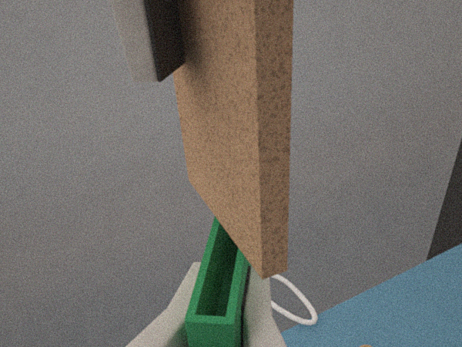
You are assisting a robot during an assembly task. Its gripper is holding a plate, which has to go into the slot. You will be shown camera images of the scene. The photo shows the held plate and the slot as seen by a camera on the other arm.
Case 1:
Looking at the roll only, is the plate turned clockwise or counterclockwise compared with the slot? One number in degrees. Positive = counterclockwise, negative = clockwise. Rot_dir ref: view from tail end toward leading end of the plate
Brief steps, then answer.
Across its leading end, its midline runs from (217, 220) to (238, 214)
Matched to the slot, that would run from (217, 217) to (239, 217)
So it's rolled about 30° counterclockwise
So: +30

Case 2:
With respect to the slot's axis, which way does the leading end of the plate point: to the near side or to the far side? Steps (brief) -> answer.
Leading end at (228, 217)
50 mm back along its center line: (211, 28)
If it were straight, that would be at (221, 29)
The difference has a component of 1.6 px to the far side
At about 0.7 px/mm, that's 1.6 / 0.7 = 2.3 mm
Its tail end leans asin(2.3 / 50) = 3° that way, so its leading end points to the near side
So: near side

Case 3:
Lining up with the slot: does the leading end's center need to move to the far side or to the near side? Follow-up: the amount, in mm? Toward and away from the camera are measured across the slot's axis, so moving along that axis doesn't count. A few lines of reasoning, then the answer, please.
Leading end at (228, 217), slot at (228, 236)
Gap along the axis ≈ 3.5 mm
Pushed straight in, it lands at (228, 226)
Its miss has a component of 9.6 px to the far side
Scale that way ≈ 2.01 px/mm
Offset = 9.6 / 2.01 = 4.8 mm
So: 4.8 mm to the near side

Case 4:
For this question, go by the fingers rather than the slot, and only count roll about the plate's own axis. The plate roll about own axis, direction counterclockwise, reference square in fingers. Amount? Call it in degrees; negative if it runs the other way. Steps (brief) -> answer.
Across its leading end, its midline runs from (217, 220) to (238, 214)
Square in the fingers, that would run from (217, 217) to (239, 217)
So it's rolled about 30° counterclockwise
So: +30
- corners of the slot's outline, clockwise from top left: (229, 185), (249, 186), (225, 316), (194, 314)
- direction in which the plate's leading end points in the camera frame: [0.03, 0.83, 0.56]
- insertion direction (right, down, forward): [-0.01, 0.80, 0.60]
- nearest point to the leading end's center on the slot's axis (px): (227, 226)
